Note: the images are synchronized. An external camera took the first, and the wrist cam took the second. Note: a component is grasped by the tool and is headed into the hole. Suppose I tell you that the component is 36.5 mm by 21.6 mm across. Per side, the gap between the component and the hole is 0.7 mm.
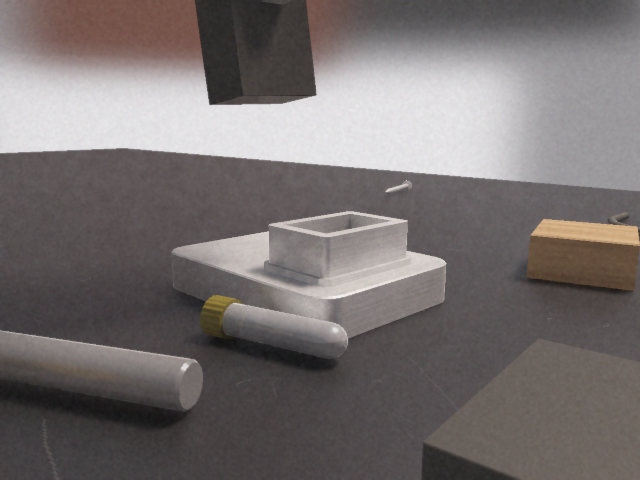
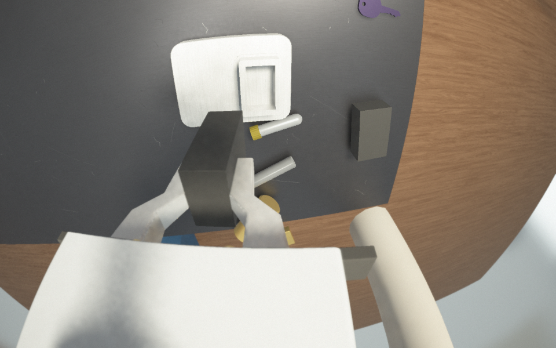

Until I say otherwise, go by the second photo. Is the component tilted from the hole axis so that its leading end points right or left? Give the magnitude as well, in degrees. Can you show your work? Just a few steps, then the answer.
Leading end at [228, 136]
50 mm back along its center line: [212, 187]
If it were straight, that would be at [226, 184]
The difference has a component of 14.6 px left
At about 1.99 px/mm, that's 14.6 / 1.99 = 7.3 mm
Its back end leans asin(7.3 / 50) = 8° that way, so its leading end points right
Answer: Right, 8°
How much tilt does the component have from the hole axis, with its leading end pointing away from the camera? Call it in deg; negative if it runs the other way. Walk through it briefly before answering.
Leading end at [228, 136]
50 mm back along its center line: [212, 187]
If it were straight, that would be at [226, 184]
The difference has a component of 2.0 px away from the camera
At about 1.6 px/mm, that's 2.0 / 1.6 = 1.2 mm
Its back end leans asin(1.2 / 50) = 1° that way, so its leading end points towards the camera
Answer: -1
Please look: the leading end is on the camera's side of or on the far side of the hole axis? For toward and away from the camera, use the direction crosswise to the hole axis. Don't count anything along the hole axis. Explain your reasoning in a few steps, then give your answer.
The second photo: leading end at [228, 136], hole at [261, 88]
The first photo: leading end at [264, 100], hole at [339, 222]
Let g be the gap along the axis, d the offset away from the second photo's camera, and s the offset to the right in the second photo
s ≈ -26.8 mm
In the second photo it looks 23.0 mm out along the axis: 0.31 g + 0.93 d + 0.2 s = 23.0
In the first photo it looks 47.0 mm out along the axis: 0.98 g - 0.14 d - 0.12 s = 47.0
Solving: g = 46.8 mm, d = 14.9 mm
Answer: Far side
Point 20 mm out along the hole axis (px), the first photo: [340, 171]
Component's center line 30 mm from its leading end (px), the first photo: [254, 20]
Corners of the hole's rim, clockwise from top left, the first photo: [283, 224], [350, 213], [393, 220], [326, 233]
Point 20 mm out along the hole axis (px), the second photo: [263, 96]
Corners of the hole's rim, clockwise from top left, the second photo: [245, 66], [275, 65], [275, 109], [247, 111]
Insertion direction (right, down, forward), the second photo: [-0.15, -0.60, 0.78]
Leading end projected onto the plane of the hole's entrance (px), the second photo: [229, 109]
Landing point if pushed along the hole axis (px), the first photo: [265, 218]
